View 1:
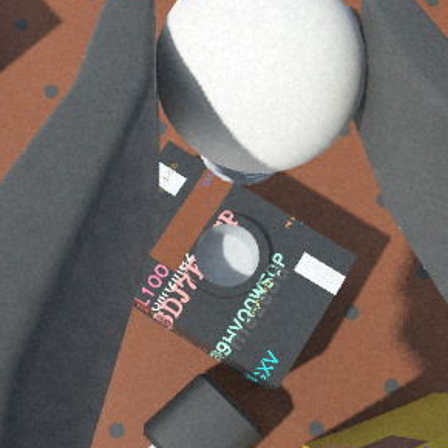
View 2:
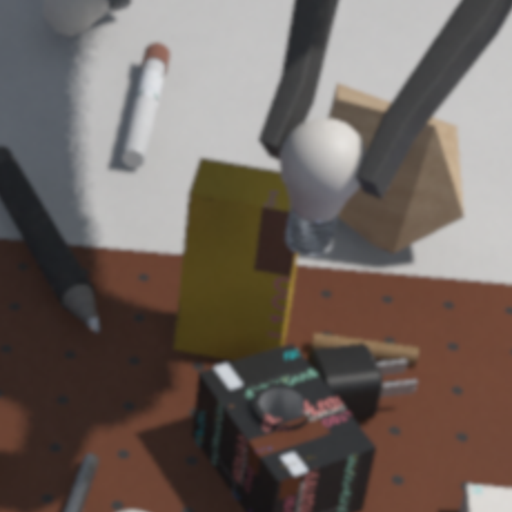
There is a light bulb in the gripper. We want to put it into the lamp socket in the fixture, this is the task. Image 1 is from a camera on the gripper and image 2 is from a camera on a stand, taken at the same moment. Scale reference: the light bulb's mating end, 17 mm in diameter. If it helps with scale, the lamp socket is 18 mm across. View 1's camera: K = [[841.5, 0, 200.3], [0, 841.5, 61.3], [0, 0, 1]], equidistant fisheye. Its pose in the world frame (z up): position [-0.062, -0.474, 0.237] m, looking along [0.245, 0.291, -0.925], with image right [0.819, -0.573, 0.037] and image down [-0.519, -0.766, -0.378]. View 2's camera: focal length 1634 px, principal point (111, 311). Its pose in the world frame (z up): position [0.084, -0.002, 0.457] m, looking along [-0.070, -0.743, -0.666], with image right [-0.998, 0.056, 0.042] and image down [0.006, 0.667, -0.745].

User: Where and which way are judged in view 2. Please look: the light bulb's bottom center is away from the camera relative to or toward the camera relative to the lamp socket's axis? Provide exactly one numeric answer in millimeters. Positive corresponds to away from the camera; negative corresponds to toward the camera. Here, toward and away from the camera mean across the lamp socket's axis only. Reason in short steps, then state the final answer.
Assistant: Bottom at (308, 242), lamp socket at (282, 403)
Gap along the axis ≈ 87.9 mm
Pushed straight in, it lands at (281, 416)
Its miss has a component of 12.7 px toward the camera
Scale that way ≈ 1.79 px/mm
Offset = 12.7 / 1.79 = 7.1 mm
Answer: -7.1
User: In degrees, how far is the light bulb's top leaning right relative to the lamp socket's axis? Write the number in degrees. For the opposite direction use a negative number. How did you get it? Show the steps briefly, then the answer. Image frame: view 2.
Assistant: Bottom at (308, 242)
50 mm back along its center line: (329, 128)
If it were straight, that would be at (326, 127)
The difference has a component of 2.8 px right
At about 3.01 px/mm, that's 2.8 / 3.01 = 0.9 mm
Its top leans asin(0.9 / 50) = 1° that way, so its bottom points left
Answer: 1
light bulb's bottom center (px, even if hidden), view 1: (243, 141)
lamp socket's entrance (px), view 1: (226, 254)
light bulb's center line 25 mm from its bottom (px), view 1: (254, 93)
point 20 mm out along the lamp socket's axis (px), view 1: (232, 242)
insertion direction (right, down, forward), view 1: [-0.04, 0.38, 0.92]
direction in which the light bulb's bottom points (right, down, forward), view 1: [-0.02, 0.38, 0.92]
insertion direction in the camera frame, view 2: [-0.04, 0.74, 0.67]
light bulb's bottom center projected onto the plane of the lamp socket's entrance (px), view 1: (216, 231)
